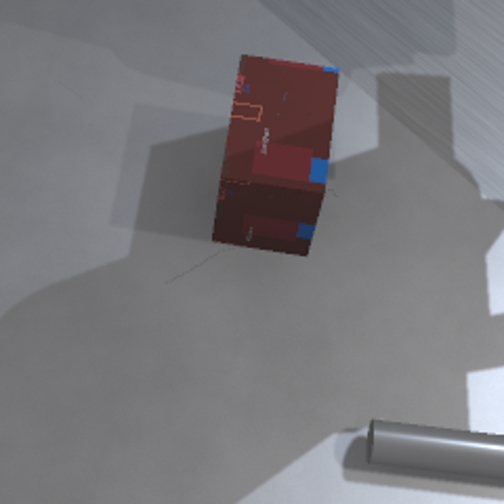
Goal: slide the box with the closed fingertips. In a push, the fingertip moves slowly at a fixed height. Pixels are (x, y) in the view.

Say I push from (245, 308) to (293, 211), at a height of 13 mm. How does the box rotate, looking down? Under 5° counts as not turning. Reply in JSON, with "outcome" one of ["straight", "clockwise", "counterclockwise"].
{"outcome": "counterclockwise"}

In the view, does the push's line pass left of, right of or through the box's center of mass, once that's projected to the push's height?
Right of it

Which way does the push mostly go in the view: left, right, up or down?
up
